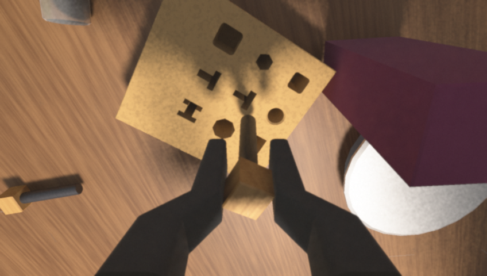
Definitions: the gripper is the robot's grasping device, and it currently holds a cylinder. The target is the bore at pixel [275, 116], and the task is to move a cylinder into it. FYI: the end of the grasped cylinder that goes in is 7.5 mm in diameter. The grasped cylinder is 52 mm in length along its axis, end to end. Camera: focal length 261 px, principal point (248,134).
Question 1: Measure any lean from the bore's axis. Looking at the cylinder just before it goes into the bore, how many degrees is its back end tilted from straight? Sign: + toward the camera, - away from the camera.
-7°
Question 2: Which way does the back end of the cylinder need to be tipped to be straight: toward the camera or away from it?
The back end needs to be tipped toward the camera.
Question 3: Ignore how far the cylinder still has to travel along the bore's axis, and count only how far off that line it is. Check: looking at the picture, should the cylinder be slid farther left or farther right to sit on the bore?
Farther right
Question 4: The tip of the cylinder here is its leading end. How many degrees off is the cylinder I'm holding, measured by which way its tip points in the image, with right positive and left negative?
2°
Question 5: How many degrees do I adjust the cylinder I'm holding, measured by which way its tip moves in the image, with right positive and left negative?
-2°
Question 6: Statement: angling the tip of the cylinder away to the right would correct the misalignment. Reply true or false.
false
